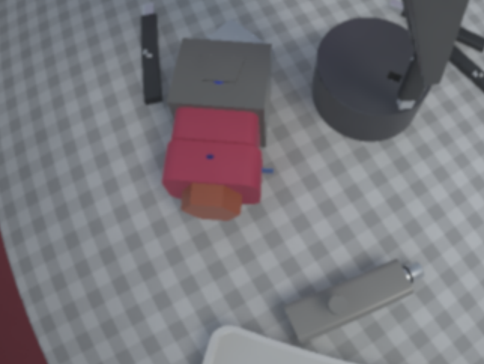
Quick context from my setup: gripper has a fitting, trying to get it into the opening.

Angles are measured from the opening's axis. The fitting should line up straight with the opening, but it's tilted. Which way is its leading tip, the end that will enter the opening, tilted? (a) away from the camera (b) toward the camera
a
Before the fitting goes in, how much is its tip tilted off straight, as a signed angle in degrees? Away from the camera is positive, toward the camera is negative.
+3°
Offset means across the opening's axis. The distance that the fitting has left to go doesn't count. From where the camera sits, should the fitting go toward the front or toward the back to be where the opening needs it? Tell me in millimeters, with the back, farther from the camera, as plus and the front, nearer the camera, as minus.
+14.6 mm
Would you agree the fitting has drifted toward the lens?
Yes
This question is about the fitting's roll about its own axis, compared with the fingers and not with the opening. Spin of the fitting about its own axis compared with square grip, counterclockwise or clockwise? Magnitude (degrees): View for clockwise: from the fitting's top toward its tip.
Unclear from this view: probably between 21 deg clockwise and 13 deg counterclockwise. A closer look or another angle would help.
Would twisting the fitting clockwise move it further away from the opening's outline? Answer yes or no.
No
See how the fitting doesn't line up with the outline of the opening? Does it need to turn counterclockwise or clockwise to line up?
clockwise
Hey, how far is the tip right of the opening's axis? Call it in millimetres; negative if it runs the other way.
9.4
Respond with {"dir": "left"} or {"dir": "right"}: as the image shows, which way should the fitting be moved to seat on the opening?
{"dir": "left"}
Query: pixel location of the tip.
x=404, y=104
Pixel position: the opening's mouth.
x=394, y=76
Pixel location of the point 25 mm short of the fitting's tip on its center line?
x=418, y=74
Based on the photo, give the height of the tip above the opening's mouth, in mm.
4.2 mm
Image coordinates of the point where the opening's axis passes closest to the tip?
x=396, y=71
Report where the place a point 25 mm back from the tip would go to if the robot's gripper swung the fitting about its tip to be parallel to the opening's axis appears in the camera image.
x=420, y=73
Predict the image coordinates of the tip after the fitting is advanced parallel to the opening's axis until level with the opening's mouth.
x=402, y=109
